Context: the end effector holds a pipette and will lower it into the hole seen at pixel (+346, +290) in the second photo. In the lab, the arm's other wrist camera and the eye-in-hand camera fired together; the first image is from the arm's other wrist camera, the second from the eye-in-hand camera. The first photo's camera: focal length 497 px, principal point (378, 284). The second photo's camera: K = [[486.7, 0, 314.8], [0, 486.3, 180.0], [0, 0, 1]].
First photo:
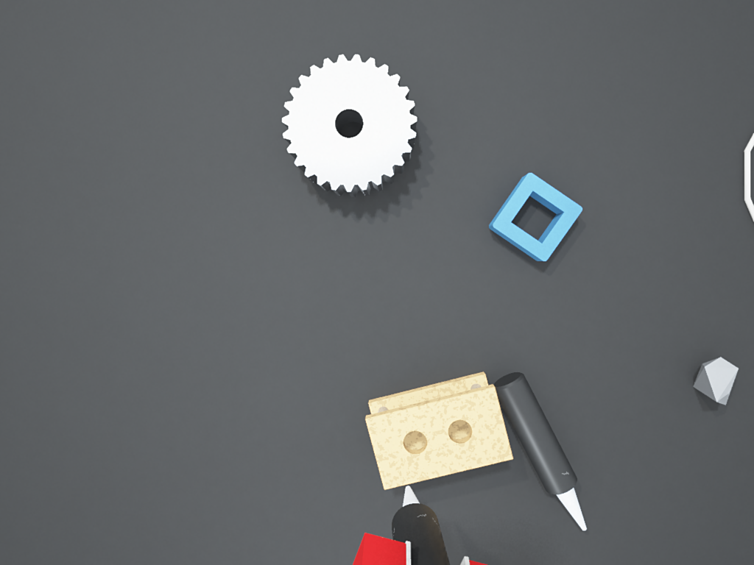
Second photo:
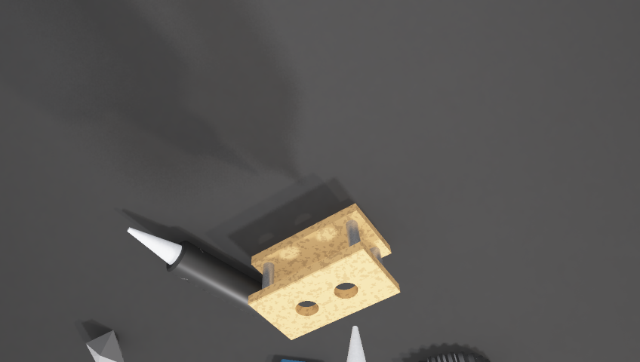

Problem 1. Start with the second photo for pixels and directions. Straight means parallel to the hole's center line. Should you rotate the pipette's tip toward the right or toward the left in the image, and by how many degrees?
Toward the left, 5°

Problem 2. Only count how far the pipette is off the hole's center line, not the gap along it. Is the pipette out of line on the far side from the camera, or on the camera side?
On the camera side, 8 mm.

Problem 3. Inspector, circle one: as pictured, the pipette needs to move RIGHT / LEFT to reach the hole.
Left

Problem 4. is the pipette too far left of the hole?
no

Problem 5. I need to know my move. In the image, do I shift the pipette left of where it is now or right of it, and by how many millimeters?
Left of it, 2 mm
